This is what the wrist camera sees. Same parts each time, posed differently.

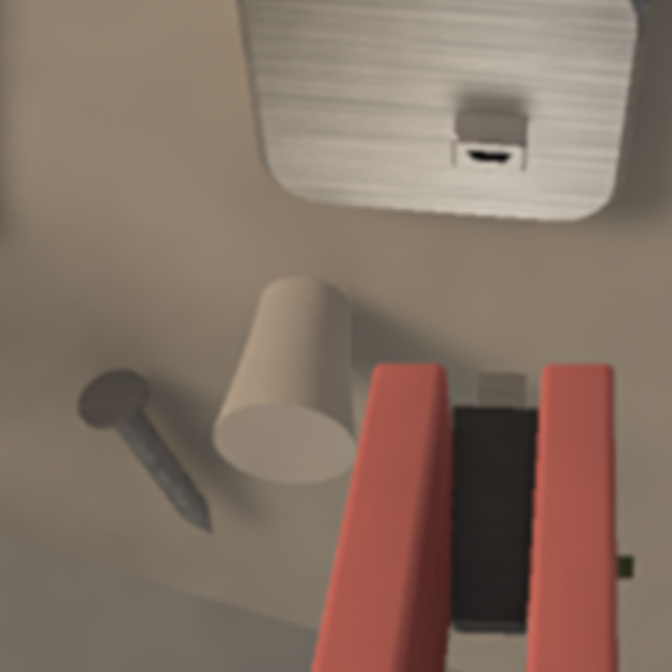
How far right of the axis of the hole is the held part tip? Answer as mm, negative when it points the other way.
3
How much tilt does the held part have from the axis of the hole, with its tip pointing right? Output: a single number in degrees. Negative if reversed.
0
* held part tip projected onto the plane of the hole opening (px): (516, 105)
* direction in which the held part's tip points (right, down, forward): [0.03, -0.94, 0.34]

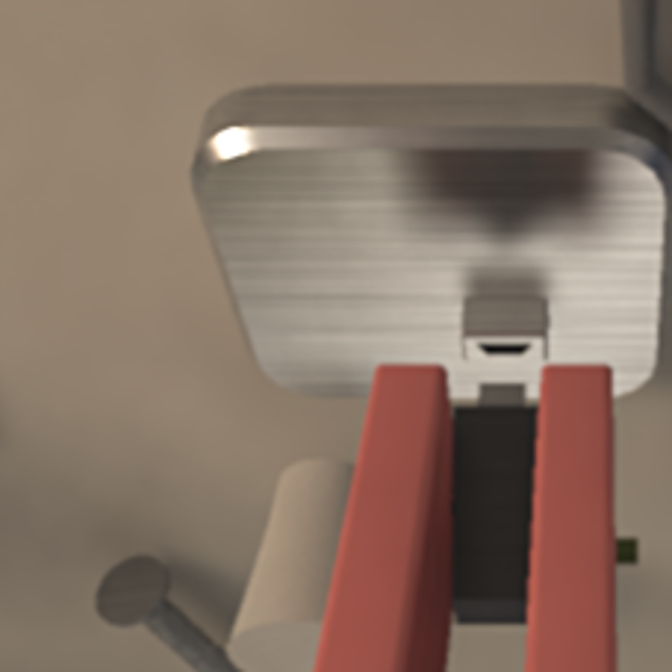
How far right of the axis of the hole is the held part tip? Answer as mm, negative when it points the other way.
0
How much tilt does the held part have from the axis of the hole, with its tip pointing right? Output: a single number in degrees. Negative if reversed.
0
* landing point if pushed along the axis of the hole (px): (504, 349)
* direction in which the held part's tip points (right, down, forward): [0.00, -0.84, 0.55]

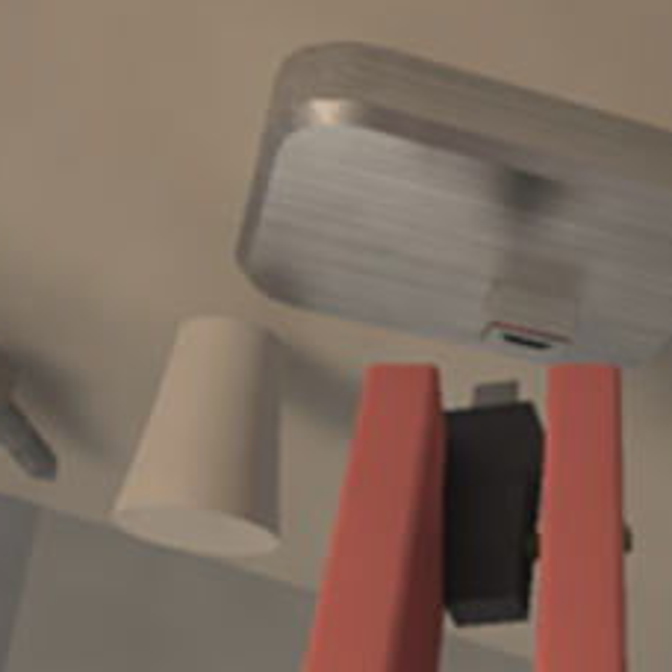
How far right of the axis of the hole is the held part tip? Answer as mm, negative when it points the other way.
-2
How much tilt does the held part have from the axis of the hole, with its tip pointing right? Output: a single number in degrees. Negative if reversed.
-3
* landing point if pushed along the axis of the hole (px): (502, 347)
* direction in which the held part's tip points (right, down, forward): [0.00, -0.84, 0.55]

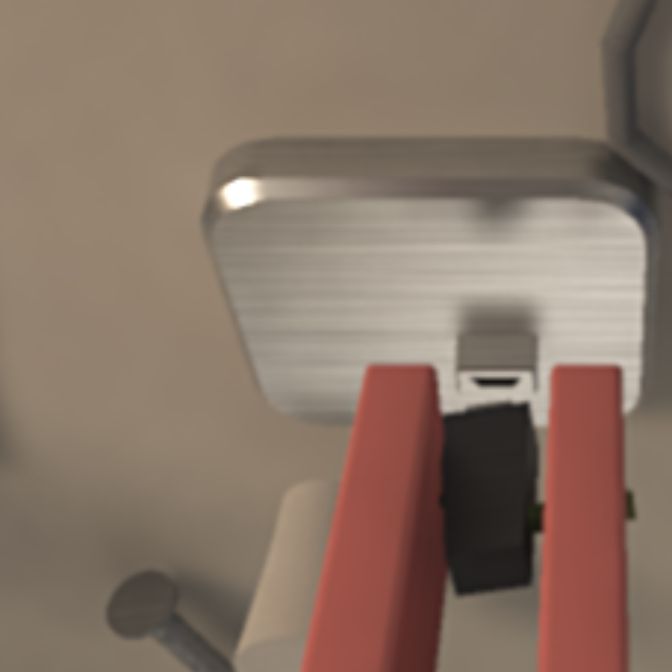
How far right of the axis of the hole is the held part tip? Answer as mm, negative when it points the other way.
-1
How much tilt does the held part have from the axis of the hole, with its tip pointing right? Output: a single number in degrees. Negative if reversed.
-2
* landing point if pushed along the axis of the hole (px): (493, 348)
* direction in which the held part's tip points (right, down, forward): [-0.06, -0.60, 0.79]

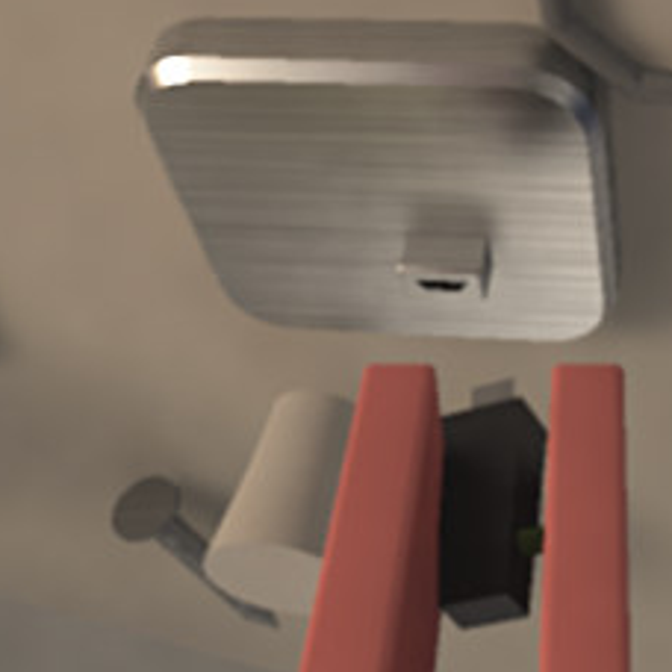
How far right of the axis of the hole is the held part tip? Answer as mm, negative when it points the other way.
8
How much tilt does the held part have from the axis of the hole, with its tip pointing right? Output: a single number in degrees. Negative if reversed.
-6
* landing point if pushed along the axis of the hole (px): (511, 300)
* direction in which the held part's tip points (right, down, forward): [0.00, -0.84, 0.55]

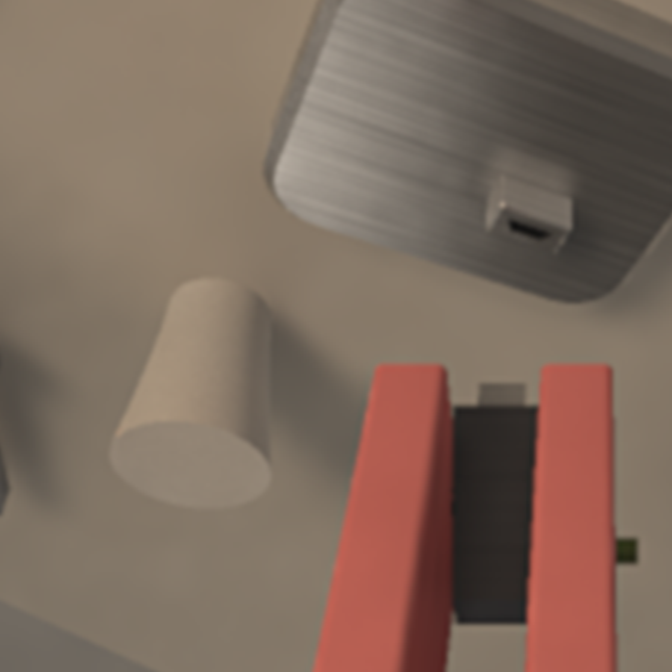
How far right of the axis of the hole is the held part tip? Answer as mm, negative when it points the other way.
-2
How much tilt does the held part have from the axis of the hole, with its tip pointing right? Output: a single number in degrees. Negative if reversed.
0
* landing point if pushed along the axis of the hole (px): (511, 203)
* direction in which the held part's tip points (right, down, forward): [0.00, -0.84, 0.55]

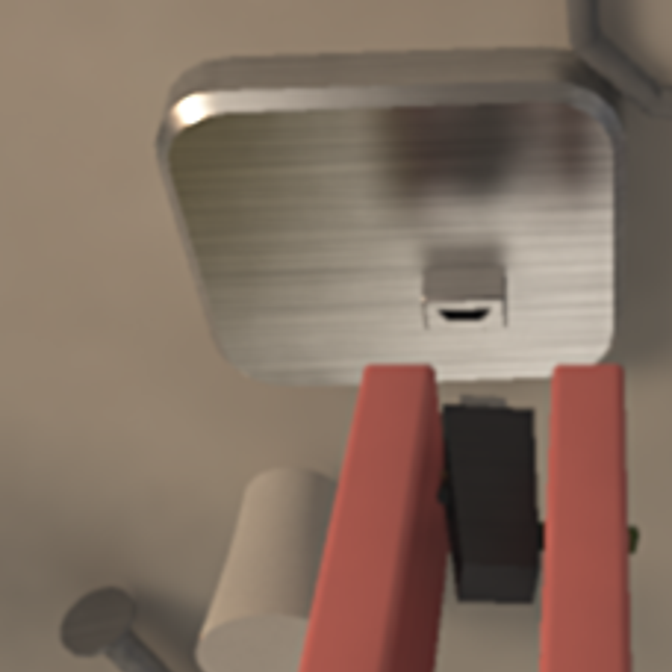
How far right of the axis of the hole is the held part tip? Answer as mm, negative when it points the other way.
2
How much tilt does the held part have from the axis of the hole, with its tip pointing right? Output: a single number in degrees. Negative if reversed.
-3
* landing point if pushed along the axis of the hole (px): (482, 328)
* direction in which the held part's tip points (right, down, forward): [-0.12, -0.68, 0.73]

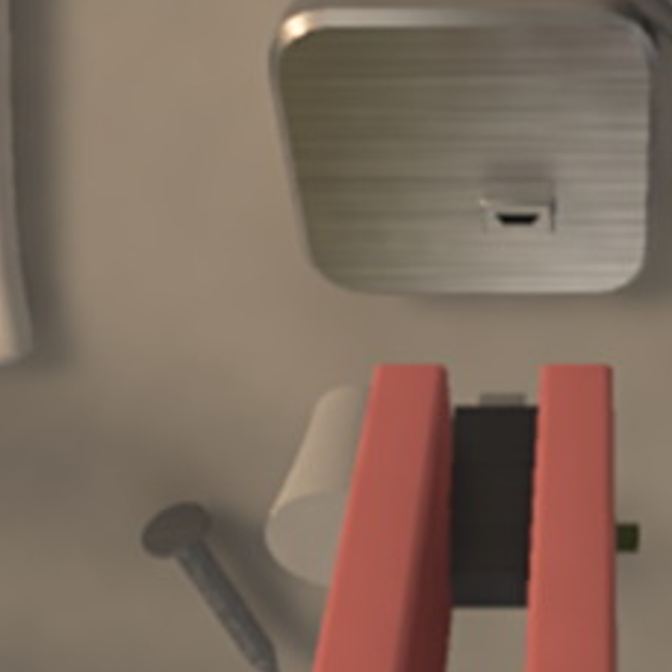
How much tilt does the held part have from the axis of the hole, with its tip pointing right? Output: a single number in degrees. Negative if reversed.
0
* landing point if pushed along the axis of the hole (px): (518, 192)
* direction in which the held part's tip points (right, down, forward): [0.00, -0.71, 0.70]
